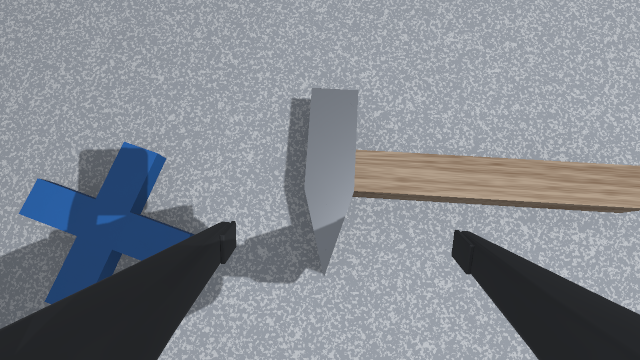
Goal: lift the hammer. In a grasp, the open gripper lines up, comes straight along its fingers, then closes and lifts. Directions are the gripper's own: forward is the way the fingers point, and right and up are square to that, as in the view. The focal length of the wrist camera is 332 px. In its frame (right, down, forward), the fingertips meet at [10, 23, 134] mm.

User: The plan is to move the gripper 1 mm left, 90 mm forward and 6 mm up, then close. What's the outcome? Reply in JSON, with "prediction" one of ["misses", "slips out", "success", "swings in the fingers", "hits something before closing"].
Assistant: {"prediction": "hits something before closing"}

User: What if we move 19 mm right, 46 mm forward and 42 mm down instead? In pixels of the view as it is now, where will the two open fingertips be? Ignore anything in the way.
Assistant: [294, 273] and [448, 279]

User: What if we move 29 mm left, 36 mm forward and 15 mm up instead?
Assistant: [198, 176] and [371, 182]

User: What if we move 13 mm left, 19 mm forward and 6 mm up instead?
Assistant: [218, 204] and [408, 211]

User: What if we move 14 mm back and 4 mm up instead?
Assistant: [225, 238] and [468, 247]

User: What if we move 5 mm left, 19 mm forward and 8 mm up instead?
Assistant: [237, 201] and [429, 208]

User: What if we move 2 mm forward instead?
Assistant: [237, 232] and [451, 241]

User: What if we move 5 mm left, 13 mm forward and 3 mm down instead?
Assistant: [233, 227] and [429, 235]

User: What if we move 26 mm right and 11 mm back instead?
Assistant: [298, 247] and [535, 257]
